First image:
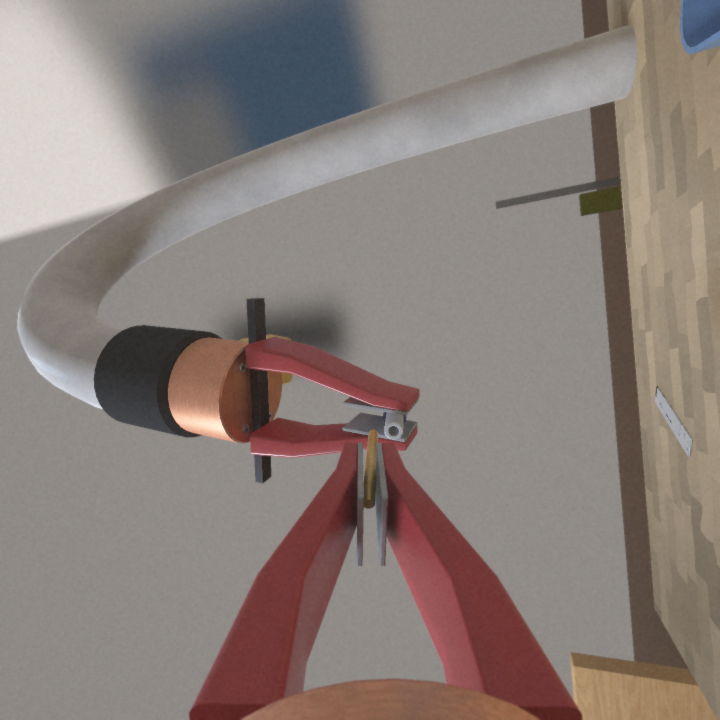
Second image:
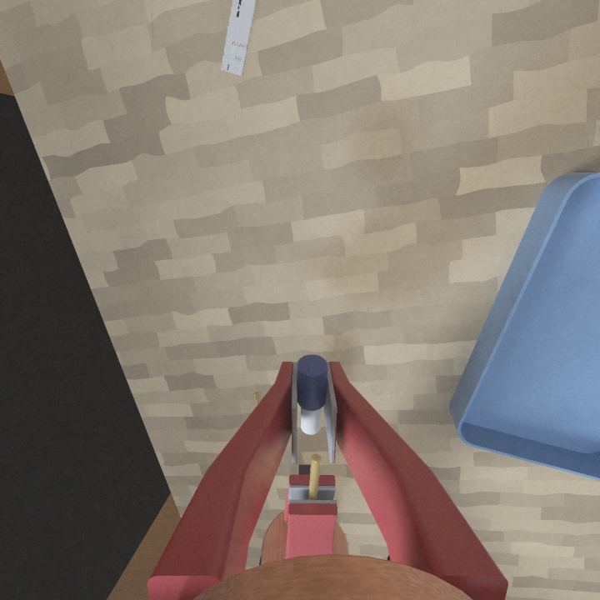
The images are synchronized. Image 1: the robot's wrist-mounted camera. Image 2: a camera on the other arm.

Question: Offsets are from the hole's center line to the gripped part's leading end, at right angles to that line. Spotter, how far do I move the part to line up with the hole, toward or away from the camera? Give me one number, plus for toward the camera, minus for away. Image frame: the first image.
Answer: -2 mm
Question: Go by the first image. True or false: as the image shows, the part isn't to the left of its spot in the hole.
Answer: False
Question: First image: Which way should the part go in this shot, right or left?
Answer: It should go right.
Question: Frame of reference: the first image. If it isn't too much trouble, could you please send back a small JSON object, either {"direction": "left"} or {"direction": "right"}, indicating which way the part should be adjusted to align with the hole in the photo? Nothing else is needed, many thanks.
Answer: {"direction": "right"}
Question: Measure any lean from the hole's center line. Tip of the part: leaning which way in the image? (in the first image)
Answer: Left
